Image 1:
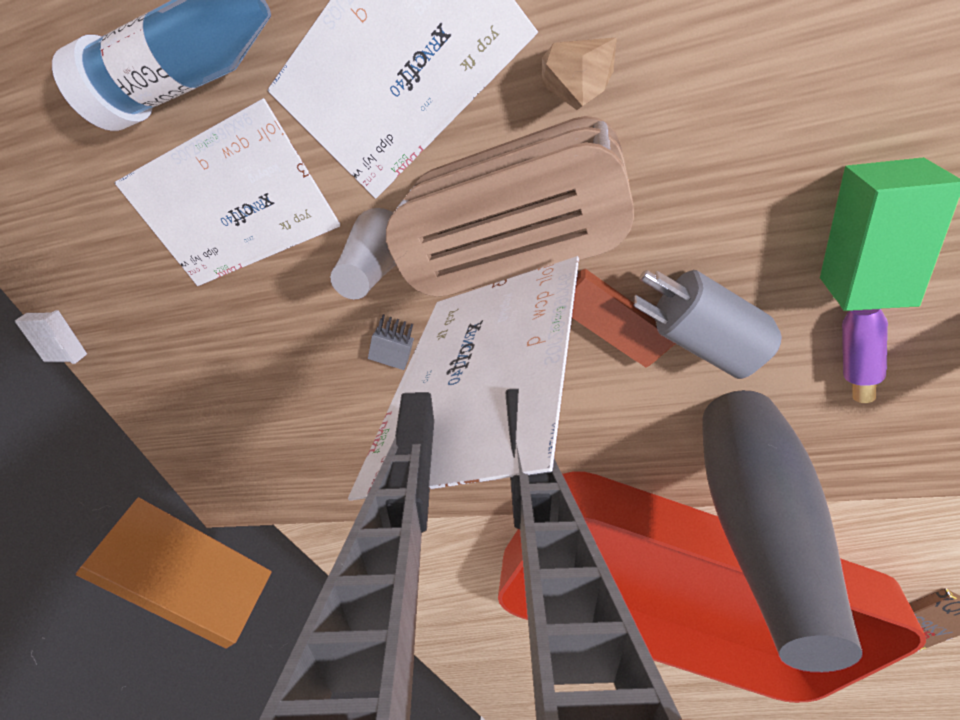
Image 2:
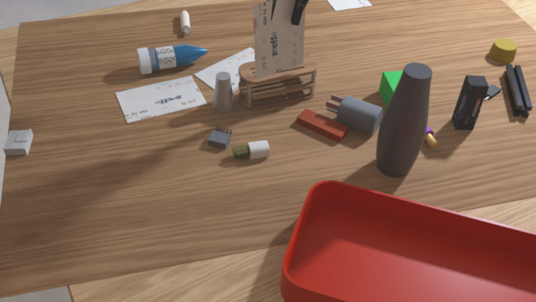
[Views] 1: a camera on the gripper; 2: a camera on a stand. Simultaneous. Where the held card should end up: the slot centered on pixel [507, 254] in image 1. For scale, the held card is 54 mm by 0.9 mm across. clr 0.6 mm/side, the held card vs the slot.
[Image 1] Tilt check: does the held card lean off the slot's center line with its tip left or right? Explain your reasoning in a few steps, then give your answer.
Tip at (503, 281)
50 mm back along its center line: (473, 379)
If it were straight, that would be at (481, 369)
The difference has a component of 6.3 px left
At about 3.67 px/mm, that's 6.3 / 3.67 = 1.7 mm
Its back end leans asin(1.7 / 50) = 2° that way, so its tip points right
=> right
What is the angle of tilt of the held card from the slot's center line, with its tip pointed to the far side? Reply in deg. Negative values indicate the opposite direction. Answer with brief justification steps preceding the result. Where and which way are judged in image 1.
If it were straight, the held card would be seen about 29° from end-on
It's seen about 34° from end-on
Its back end leans 34 - 29 = 5° to the far side, so its tip points to the near side
=> -5
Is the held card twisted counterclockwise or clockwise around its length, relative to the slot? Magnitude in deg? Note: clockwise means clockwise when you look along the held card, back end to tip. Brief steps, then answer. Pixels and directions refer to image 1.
Across its tip, its midline runs from (441, 301) to (574, 258)
Matched to the slot, that would run from (438, 296) to (576, 264)
So it's rolled about 5° counterclockwise
=> counterclockwise, 5°
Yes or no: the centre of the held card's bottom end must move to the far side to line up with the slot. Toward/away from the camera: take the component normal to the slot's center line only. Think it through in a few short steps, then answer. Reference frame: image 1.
Image 1: tip at (503, 281), slot at (507, 254)
Image 2: tip at (279, 71), slot at (279, 71)
Let g be the gap along the axis, d the offset away from image 1's camera, and s the offset to the right in image 1
s ≈ 0.9 mm
In image 1 it looks 9.2 mm out along the axis: 0.44 g + 0.9 d - 0.01 s = 9.2
In image 2 it looks 0.3 mm out along the axis: 0.82 g - 0.57 d - 0.09 s = 0.3
Solving: g = 5.7 mm, d = 7.5 mm
=> no
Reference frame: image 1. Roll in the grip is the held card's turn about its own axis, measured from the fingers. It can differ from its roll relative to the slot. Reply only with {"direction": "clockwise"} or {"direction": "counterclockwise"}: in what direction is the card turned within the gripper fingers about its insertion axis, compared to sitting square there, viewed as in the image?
{"direction": "counterclockwise"}
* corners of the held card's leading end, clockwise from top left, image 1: (440, 300), (573, 257), (574, 259), (441, 302)
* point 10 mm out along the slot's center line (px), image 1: (504, 267)
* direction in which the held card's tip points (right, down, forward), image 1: [0.20, -0.65, 0.74]
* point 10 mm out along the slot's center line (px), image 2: (280, 63)
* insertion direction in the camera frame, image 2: [-0.04, 0.73, 0.69]
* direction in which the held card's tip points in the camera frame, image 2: [0.01, 0.67, 0.74]
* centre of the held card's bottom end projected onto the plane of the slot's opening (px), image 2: (279, 75)
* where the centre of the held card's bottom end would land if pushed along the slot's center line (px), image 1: (505, 273)
